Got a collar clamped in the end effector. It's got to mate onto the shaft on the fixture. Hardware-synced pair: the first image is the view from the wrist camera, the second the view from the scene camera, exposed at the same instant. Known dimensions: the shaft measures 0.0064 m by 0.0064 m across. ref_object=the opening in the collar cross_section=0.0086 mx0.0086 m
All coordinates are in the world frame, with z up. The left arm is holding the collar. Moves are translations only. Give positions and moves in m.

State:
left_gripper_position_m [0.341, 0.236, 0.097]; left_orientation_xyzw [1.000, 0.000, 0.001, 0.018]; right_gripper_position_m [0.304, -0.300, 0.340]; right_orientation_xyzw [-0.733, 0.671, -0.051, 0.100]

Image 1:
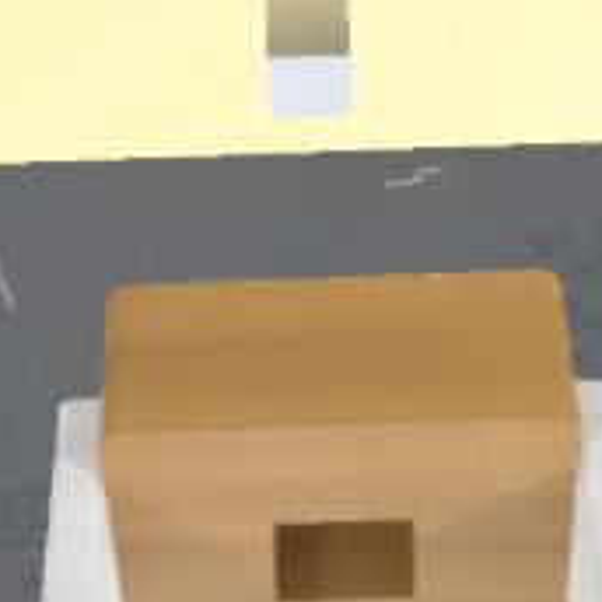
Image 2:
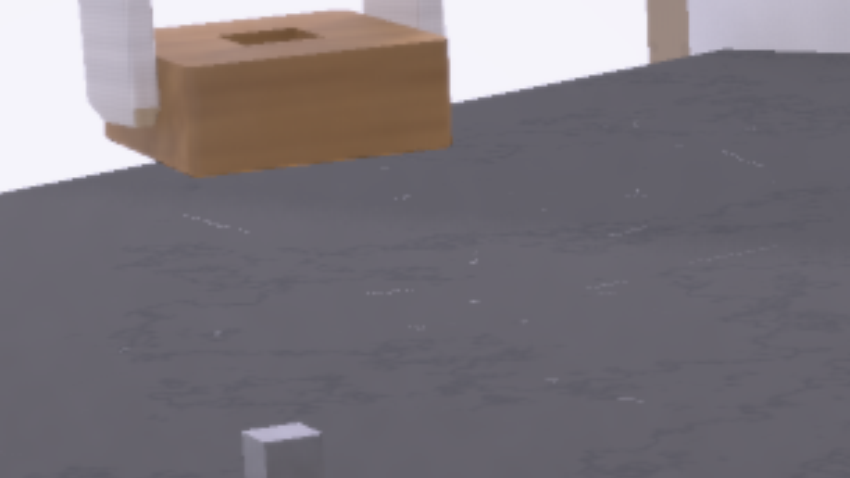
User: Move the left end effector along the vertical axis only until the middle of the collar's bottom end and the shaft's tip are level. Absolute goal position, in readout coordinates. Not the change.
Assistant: [0.341, 0.236, 0.067]
